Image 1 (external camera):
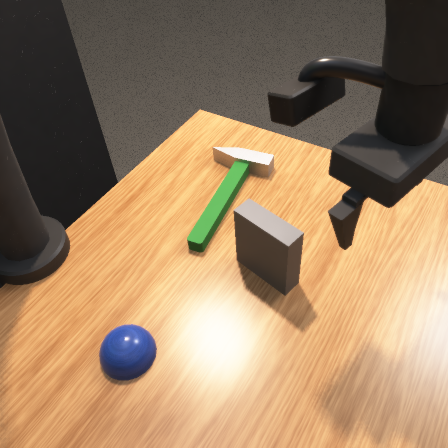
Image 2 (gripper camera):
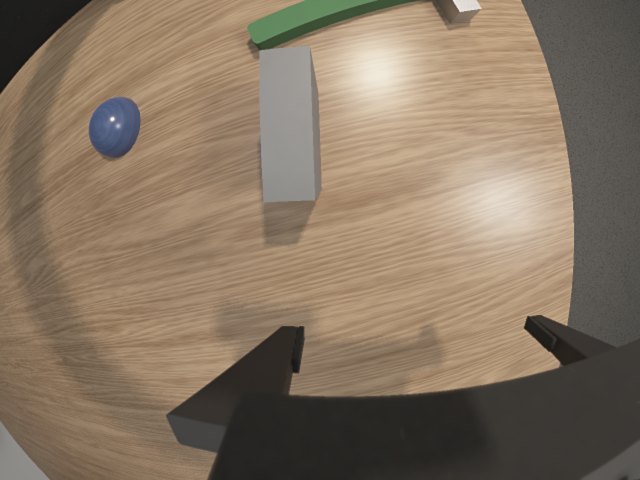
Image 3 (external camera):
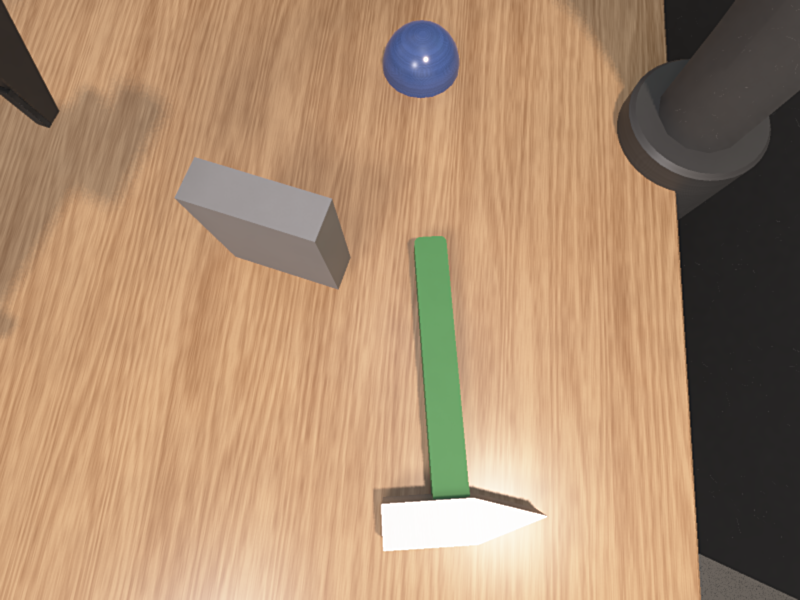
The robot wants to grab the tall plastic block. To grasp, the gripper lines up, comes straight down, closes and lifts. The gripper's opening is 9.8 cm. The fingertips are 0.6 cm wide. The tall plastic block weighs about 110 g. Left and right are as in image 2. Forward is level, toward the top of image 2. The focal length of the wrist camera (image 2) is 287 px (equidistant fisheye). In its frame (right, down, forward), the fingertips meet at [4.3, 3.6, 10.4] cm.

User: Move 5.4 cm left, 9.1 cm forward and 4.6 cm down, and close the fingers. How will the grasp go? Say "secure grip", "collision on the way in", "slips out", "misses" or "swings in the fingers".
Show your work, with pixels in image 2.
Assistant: Open fingertips: [208, 116] and [400, 111]
Their height above the table: 6.1 cm
Way in: clear.
The fingers overlap it by 1.9 cm from their tips.
Width at the pads: 2.3 cm
Once gripped, the pads press on it head-on.
Weight: about 110 g
Center of mass: [297, 133], 0.9 cm horizontally from the middle of where it's gripped
The pads can hold that.
Answer: secure grip
